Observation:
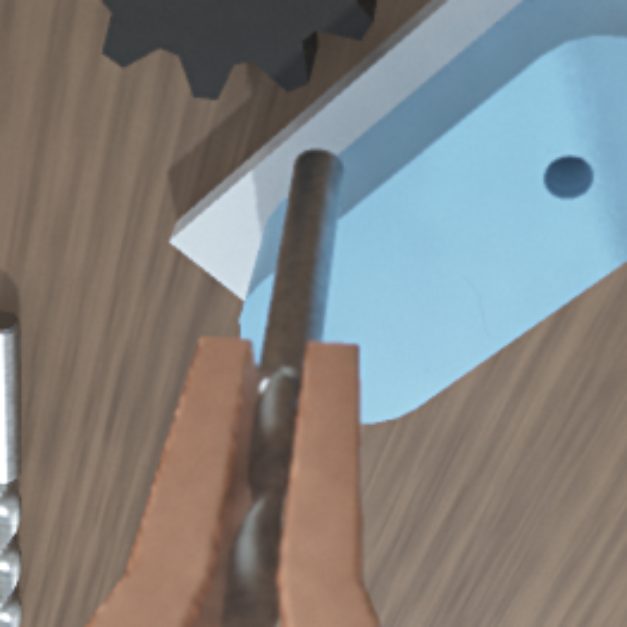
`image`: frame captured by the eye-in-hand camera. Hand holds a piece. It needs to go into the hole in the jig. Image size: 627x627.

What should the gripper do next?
Swing the piece's rear end 11° toward the camera, pivoting on its leading end. Move the piece 31 mm right and 3 mm away from the camera. Then push it straight in.
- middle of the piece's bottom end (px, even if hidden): (319, 165)
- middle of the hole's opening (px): (568, 177)
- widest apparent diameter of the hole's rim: 50 px
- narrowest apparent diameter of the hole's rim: 43 px
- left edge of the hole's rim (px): (543, 177)
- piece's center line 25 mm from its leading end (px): (296, 317)
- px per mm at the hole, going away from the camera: 6.9
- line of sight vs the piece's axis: 40°
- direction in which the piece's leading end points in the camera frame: [-0.02, -0.71, 0.70]
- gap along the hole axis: 4 mm
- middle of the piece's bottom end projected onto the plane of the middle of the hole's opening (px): (322, 151)
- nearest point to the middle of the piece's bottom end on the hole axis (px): (571, 192)
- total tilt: 11°
